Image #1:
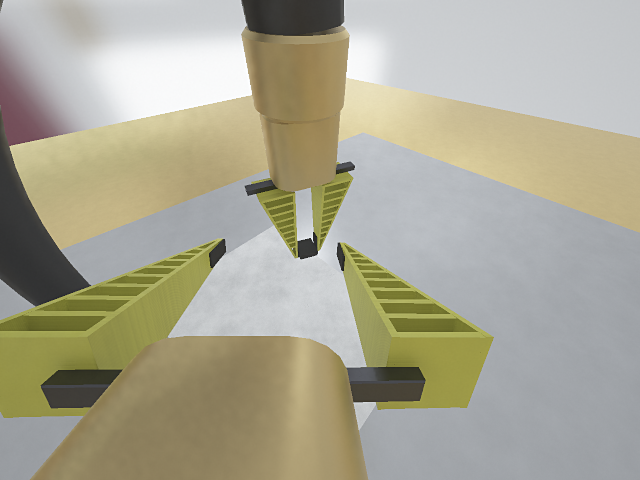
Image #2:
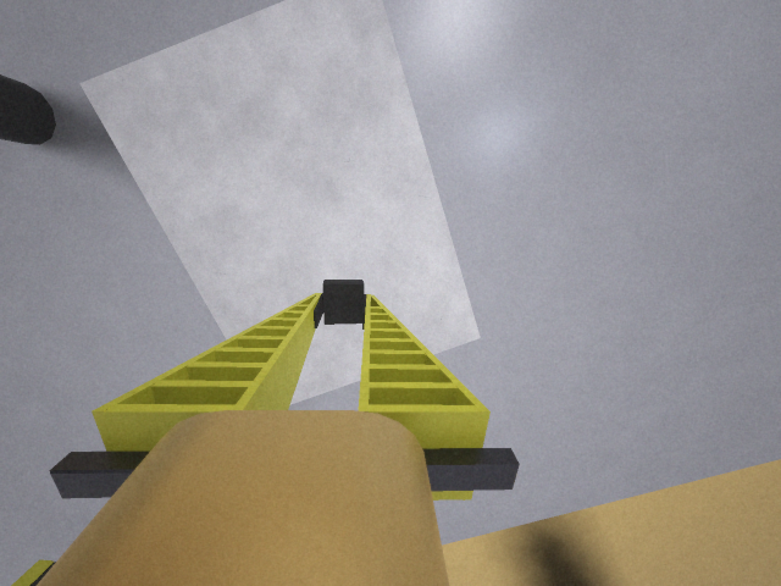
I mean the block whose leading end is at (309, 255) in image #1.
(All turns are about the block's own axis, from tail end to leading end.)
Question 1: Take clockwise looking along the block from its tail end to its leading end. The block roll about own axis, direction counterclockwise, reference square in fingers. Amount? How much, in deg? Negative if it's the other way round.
6
